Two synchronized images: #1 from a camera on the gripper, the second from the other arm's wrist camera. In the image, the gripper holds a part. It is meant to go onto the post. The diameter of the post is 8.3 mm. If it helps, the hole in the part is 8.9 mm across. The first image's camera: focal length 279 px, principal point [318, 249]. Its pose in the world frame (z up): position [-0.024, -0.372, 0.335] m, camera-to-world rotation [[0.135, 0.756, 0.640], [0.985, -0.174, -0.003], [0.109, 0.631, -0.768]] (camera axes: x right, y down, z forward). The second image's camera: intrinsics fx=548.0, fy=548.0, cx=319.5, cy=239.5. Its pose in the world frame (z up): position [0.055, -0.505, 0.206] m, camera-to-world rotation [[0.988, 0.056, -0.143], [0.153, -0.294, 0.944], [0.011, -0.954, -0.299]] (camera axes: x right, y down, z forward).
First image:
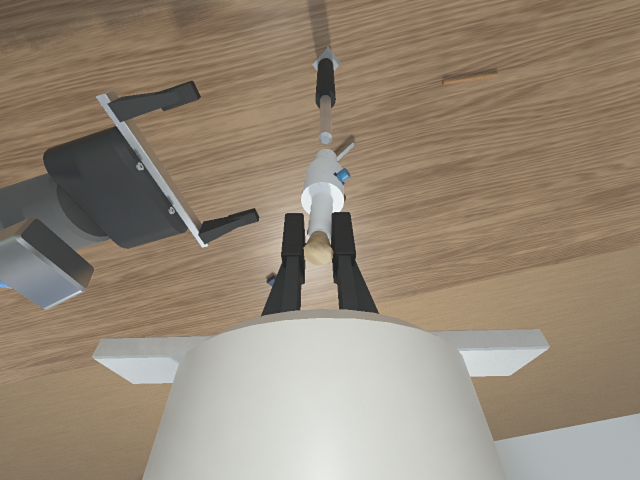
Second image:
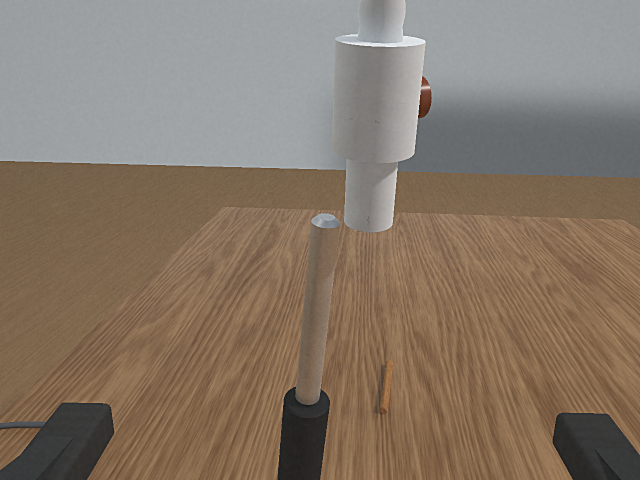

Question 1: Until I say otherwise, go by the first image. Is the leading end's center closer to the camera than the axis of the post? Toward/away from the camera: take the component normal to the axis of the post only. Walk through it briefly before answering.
The first image: leading end at [326, 159], post at [325, 140]
The second image: leading end at [368, 222], post at [326, 216]
Let g be the gap along the axis, d the offset away from the first image's camera, and s the offset to the right in the first image
s ≈ 0.5 mm
In the first image it looks 11.1 mm out along the axis: 0.42 g + 0.91 d = 11.1
In the second image it looks -0.3 mm out along the axis: 0.91 g - 0.09 d + 0.39 s = -0.3
Solving: g = 0.6 mm, d = 11.9 mm
=> no

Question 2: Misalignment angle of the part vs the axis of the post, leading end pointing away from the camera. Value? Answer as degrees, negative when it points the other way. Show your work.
If it were straight, the part would be seen about 28° from end-on
It's seen about 25° from end-on
Its back end leans 28 - 25 = 3° closer to the camera, so its leading end points farther from the camera
=> 3

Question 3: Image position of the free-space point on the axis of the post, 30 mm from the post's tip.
[325, 165]

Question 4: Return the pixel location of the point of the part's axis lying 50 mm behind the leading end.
[322, 203]

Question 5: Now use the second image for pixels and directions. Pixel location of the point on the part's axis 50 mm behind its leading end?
[380, 31]

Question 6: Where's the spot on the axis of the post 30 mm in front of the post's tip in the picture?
[337, 111]

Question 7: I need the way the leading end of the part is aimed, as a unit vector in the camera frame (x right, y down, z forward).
[-0.02, 0.89, 0.46]

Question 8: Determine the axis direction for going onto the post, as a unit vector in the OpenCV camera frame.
[-0.09, 0.89, 0.44]

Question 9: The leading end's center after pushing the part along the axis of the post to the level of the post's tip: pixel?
[367, 224]

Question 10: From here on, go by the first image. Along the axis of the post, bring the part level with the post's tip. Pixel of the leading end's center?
[326, 158]

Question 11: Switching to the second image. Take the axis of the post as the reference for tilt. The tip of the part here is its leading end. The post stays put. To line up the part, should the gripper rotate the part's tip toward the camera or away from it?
Rotate the tip 2° toward the camera.

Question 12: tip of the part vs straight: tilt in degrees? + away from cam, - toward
+2°

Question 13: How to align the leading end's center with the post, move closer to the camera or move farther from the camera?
farther
